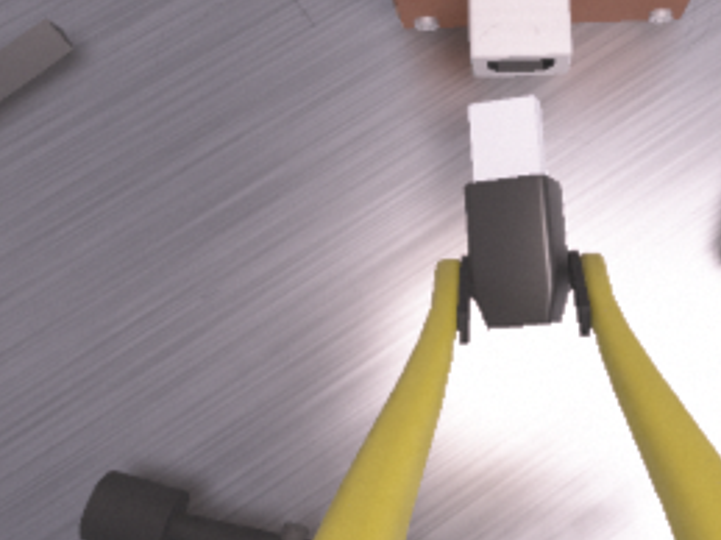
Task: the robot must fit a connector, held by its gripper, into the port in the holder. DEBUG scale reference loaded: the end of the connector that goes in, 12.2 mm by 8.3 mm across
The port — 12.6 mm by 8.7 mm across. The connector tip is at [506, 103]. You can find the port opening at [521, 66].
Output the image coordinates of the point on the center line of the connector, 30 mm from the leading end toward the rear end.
[520, 269]

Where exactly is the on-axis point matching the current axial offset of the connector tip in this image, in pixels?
[522, 106]

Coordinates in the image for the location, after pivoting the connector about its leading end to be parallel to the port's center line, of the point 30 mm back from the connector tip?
[512, 269]

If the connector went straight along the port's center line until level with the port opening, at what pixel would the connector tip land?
[505, 63]

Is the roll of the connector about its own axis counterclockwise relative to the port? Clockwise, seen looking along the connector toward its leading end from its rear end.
Yes

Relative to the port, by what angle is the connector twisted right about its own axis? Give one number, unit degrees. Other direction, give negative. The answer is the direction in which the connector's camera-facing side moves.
-15

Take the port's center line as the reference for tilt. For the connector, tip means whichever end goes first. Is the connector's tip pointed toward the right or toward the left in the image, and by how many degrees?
Toward the left, 3°

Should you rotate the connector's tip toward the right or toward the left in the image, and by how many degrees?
Toward the right, 3°

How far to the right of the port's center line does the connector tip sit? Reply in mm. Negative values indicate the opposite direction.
-2.9
